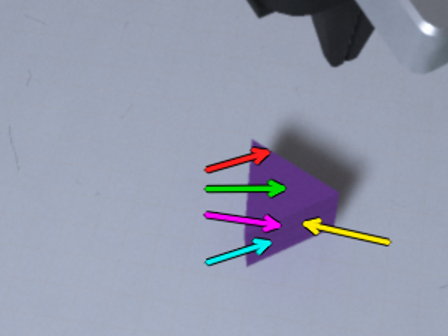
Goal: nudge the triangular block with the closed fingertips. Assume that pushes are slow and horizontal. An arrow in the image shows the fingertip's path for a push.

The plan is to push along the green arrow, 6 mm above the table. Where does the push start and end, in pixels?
From [207, 188] to [282, 188]

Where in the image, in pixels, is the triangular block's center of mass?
[278, 205]

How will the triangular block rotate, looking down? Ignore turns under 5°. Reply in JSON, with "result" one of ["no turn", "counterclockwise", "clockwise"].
{"result": "clockwise"}
